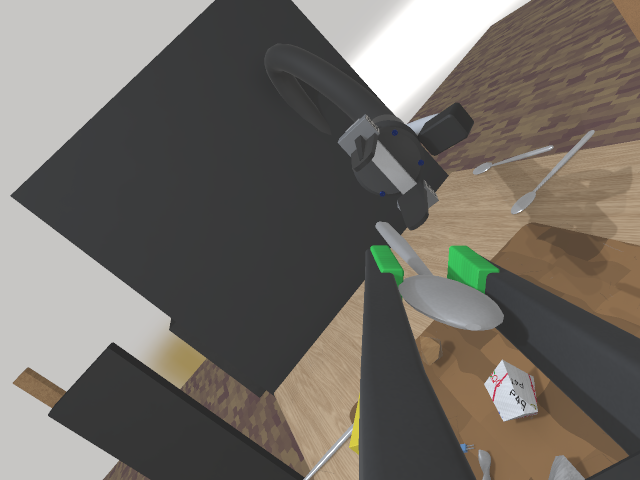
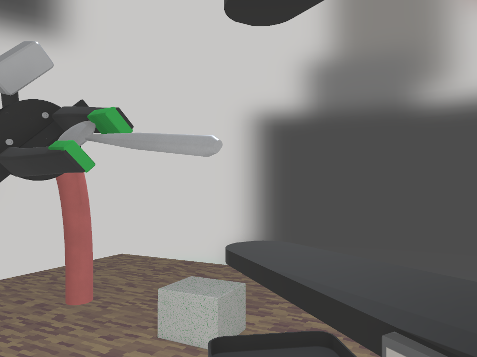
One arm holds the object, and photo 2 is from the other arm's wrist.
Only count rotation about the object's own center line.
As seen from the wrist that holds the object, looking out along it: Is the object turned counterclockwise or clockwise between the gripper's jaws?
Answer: clockwise
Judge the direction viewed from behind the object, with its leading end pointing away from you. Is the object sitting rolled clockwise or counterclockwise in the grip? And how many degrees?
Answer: 6 degrees clockwise
